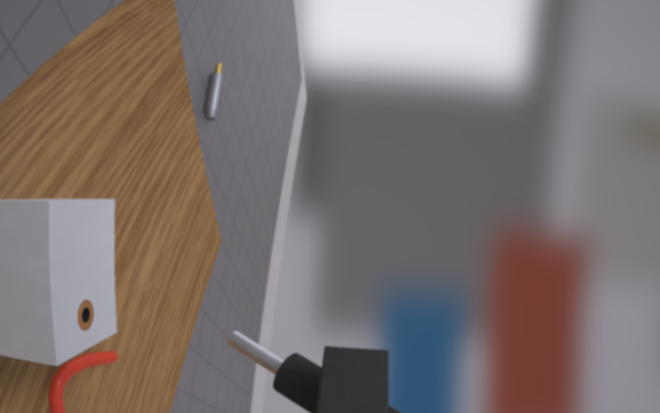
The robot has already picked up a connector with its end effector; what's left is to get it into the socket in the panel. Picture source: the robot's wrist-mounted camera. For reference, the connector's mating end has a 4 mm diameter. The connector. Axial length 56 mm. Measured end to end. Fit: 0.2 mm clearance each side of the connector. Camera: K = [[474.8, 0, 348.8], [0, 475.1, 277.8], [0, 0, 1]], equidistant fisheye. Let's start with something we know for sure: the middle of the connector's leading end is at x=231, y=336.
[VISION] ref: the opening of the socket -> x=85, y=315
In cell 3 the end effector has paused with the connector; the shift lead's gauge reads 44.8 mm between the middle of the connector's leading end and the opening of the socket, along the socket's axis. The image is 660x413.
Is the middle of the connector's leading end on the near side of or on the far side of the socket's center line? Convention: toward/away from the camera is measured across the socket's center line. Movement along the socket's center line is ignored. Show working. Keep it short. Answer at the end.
Tip at x=231, y=336, socket at x=85, y=315
Gap along the axis ≈ 44.8 mm
Pushed straight in, it lands at x=81, y=320
Its miss has a component of 4.0 px to the near side
Scale that way ≈ 1.86 px/mm
Offset = 4.0 / 1.86 = 2.2 mm
So: Near side

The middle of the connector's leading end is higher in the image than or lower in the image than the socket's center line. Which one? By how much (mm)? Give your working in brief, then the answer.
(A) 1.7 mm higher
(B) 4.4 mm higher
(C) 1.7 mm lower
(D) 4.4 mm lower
Tip at x=231, y=336, socket at x=85, y=315
Gap along the axis ≈ 44.8 mm
Pushed straight in, it lands at x=81, y=320
Its miss has a component of 6.2 px toward the bottom of the picture
Scale that way ≈ 3.58 px/mm
Offset = 6.2 / 3.58 = 1.7 mm
So: C

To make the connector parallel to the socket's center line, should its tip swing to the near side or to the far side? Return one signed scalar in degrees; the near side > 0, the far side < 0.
20

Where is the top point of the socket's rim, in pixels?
x=86, y=307

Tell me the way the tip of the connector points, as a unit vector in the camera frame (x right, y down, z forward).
[-0.83, -0.40, 0.38]
